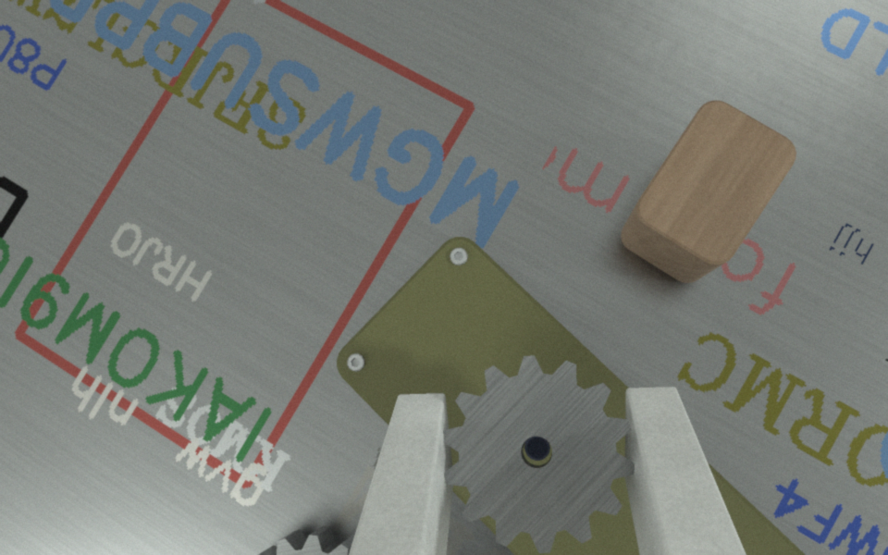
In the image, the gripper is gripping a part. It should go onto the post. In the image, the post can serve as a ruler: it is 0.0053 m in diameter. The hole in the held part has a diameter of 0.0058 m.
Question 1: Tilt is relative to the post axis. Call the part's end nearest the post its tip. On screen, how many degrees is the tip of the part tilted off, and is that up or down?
3°, down
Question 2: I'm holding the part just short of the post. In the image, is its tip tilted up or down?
Down
